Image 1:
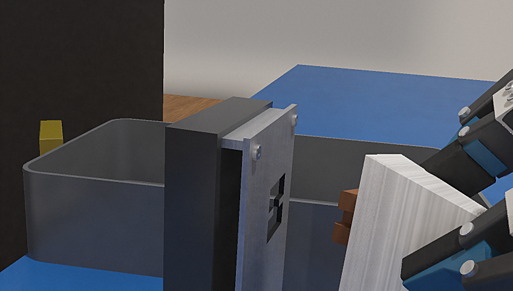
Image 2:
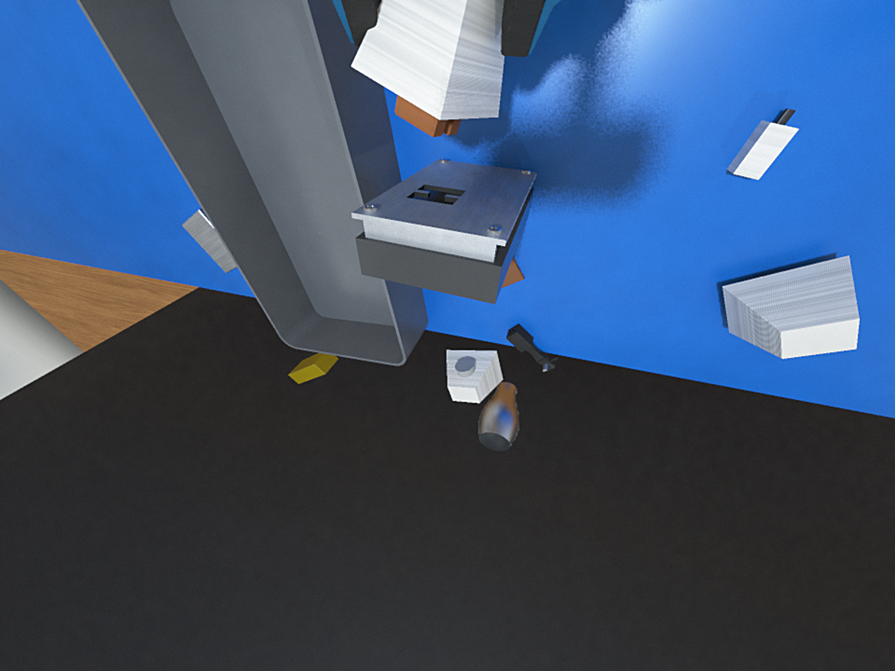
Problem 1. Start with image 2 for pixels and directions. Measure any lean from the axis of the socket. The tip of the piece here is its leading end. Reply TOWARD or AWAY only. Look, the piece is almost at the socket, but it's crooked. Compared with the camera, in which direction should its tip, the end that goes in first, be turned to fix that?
TOWARD
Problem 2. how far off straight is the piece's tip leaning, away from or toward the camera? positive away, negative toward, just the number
+7°
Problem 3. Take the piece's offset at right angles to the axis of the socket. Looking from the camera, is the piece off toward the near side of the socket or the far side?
Far side
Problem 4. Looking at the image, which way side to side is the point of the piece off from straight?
Left
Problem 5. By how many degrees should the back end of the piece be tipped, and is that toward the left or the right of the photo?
17°, toward the left.
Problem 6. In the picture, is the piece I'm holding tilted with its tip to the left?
Yes
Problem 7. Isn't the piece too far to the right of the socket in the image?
No
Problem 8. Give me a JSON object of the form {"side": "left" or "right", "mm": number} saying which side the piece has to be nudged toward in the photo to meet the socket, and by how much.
{"side": "right", "mm": 4.7}
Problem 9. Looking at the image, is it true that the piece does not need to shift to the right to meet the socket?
No
